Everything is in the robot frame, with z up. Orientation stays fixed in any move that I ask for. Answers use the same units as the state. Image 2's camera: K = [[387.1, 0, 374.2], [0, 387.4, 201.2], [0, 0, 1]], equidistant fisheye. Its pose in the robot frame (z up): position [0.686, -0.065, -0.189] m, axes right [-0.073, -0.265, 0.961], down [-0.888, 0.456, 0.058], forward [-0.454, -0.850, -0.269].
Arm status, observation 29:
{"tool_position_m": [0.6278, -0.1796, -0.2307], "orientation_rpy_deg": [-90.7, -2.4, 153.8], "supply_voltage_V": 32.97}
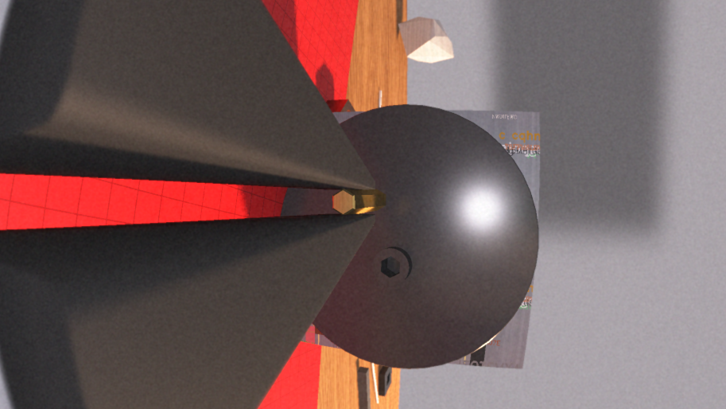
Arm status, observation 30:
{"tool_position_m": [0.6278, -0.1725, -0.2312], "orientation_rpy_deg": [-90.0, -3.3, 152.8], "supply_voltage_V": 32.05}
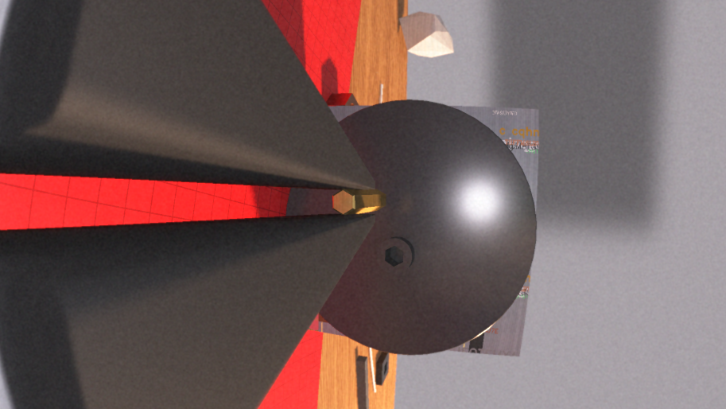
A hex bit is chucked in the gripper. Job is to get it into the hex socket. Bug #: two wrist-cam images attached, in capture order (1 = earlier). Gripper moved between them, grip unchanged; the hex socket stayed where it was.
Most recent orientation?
[-90.0, -3.3, 152.8]
